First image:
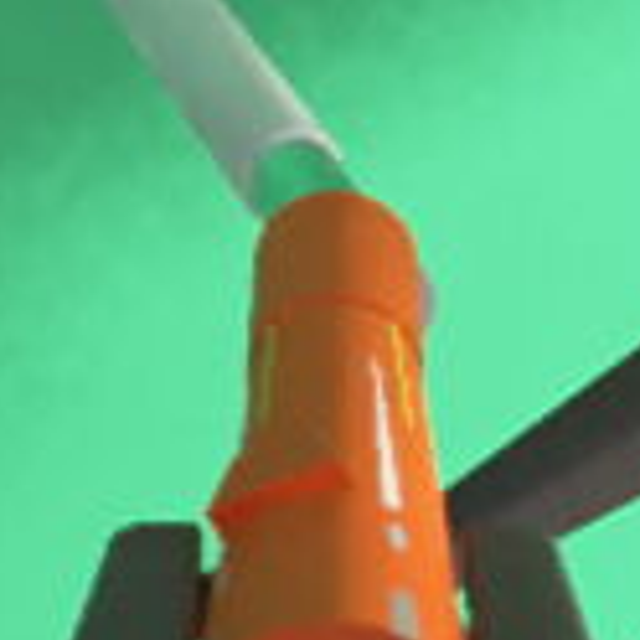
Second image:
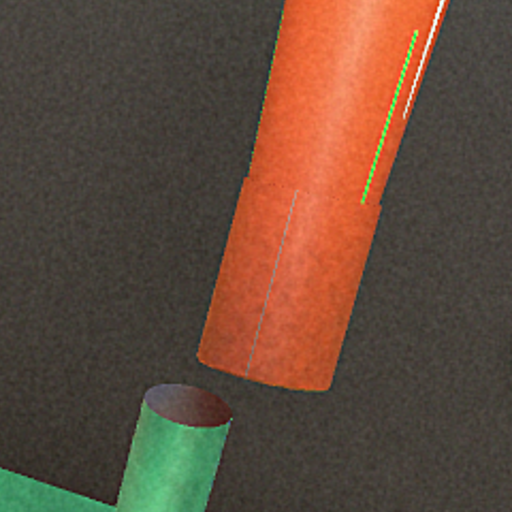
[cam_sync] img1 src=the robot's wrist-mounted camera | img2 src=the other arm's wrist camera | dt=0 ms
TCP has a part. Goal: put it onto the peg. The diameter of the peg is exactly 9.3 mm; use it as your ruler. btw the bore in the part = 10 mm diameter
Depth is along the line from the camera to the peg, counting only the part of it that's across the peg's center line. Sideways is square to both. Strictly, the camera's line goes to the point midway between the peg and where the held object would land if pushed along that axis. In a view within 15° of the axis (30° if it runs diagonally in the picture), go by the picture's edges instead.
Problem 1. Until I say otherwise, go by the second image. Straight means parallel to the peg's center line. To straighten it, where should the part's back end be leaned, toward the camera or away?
It should be leaned toward the camera.
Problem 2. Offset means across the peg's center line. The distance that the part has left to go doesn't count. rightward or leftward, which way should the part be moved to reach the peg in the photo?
leftward
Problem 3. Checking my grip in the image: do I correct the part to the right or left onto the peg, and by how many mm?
Left, 6 mm
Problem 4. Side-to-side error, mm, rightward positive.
6 mm
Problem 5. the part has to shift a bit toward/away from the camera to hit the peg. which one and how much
toward, 6 mm
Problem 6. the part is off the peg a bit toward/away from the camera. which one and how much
away, 6 mm
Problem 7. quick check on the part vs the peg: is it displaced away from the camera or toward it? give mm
away from the camera, 6 mm
